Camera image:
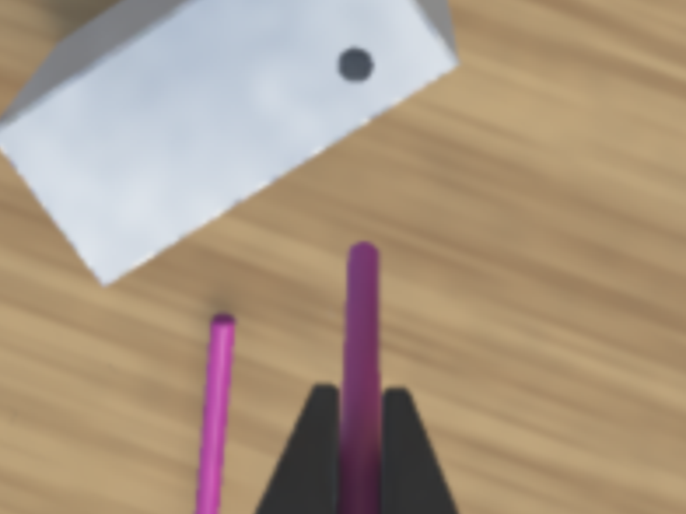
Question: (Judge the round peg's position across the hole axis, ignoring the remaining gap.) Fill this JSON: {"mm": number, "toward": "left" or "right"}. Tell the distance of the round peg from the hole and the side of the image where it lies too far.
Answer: {"mm": 1.9, "toward": "right"}
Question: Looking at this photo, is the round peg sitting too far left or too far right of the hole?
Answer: It's sitting too far right.
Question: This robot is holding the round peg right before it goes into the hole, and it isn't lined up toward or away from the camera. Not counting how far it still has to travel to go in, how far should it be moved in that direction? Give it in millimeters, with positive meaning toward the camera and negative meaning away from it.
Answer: +22.2 mm
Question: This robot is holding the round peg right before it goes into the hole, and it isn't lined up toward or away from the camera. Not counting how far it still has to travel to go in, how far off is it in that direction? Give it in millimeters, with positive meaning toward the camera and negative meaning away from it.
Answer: -22.2 mm
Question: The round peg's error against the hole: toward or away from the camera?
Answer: Away
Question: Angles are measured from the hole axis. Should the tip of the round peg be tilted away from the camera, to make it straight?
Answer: Yes
